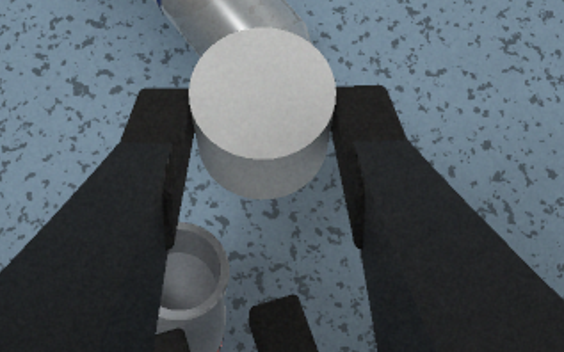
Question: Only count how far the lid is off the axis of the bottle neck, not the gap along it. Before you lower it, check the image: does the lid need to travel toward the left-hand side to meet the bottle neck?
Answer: Yes

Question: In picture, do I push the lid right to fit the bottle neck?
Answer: No

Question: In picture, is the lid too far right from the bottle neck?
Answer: Yes

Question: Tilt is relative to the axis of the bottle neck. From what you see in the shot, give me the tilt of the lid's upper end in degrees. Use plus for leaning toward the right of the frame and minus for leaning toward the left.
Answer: -6°

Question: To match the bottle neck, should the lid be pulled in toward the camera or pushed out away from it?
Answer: Pulled in

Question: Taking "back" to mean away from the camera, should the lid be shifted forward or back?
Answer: forward

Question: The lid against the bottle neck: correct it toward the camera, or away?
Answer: toward the camera

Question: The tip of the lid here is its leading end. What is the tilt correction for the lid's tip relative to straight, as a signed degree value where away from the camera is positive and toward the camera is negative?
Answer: -3°
